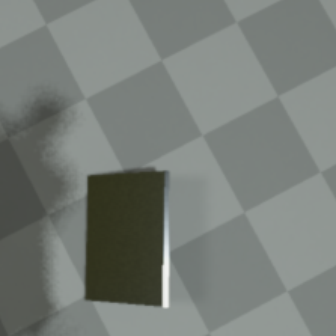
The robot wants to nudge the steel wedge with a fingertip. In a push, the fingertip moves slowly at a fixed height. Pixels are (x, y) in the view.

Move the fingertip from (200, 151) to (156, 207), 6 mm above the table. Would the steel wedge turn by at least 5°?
Yes.
